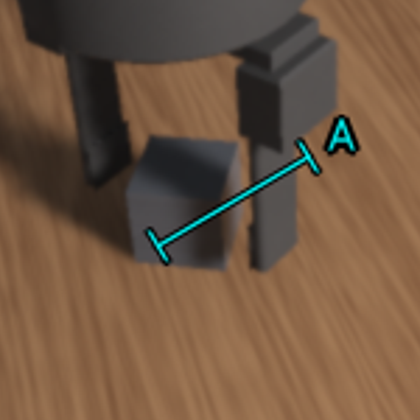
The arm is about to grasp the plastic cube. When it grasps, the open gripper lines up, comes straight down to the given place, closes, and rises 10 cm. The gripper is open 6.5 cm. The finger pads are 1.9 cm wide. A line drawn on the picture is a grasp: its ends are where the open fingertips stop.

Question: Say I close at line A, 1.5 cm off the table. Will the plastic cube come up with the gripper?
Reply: No
